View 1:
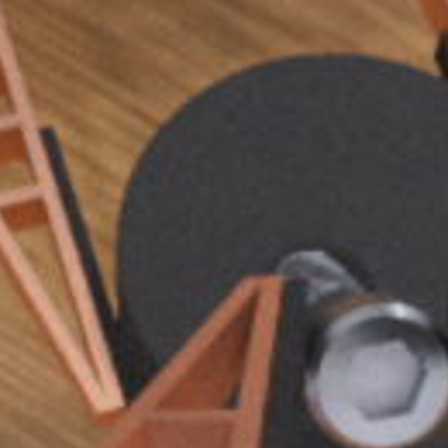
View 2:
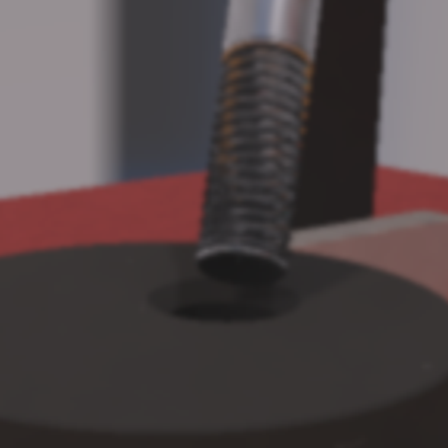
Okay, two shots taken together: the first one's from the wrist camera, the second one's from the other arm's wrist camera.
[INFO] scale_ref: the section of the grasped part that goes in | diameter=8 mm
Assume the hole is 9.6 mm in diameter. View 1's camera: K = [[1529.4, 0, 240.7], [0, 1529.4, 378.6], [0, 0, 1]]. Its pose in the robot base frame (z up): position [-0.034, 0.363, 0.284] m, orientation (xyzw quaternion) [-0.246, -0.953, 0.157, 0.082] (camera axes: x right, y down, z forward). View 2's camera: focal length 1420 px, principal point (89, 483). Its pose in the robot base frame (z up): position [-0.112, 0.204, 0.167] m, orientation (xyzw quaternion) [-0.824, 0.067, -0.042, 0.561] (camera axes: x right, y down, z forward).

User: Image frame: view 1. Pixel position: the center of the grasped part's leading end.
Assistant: (307, 288)
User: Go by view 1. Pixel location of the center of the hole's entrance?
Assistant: (317, 298)
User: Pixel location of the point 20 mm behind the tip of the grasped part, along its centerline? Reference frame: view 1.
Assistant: (343, 331)
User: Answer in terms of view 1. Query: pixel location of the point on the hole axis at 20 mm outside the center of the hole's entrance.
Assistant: (342, 206)
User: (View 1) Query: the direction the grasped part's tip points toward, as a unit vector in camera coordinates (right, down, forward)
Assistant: [-0.12, -0.25, 0.96]
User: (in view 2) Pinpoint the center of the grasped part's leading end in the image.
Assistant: (240, 269)
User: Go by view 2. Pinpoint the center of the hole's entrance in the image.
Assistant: (223, 298)
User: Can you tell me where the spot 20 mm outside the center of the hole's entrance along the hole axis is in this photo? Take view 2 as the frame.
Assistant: (230, 54)
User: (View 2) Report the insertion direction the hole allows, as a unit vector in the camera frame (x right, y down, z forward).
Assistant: [0.01, 0.91, 0.41]
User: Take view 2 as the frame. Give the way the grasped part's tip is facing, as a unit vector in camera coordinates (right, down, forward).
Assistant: [-0.14, 0.97, -0.21]
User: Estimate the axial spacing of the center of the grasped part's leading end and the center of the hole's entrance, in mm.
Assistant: 2.6
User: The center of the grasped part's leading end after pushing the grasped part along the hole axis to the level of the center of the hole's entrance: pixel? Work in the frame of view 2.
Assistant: (239, 300)
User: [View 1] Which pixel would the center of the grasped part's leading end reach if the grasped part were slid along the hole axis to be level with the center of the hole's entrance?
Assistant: (304, 298)
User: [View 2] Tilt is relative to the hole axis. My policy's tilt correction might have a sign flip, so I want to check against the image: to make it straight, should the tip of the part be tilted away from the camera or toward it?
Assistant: The tip should be tilted away from the camera.
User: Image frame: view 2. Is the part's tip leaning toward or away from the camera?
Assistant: It's leaning toward the camera.
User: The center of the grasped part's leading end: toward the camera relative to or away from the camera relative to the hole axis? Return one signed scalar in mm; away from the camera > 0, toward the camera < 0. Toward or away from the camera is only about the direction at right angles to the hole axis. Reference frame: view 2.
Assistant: -0.3
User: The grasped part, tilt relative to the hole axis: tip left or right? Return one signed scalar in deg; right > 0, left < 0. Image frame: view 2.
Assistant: -5
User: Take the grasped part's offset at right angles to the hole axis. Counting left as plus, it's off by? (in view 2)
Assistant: -1.3 mm
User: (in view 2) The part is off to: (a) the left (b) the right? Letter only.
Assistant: b
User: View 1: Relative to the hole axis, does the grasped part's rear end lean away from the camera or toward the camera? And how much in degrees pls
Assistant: 35 deg toward
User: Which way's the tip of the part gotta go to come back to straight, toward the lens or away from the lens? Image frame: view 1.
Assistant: Toward
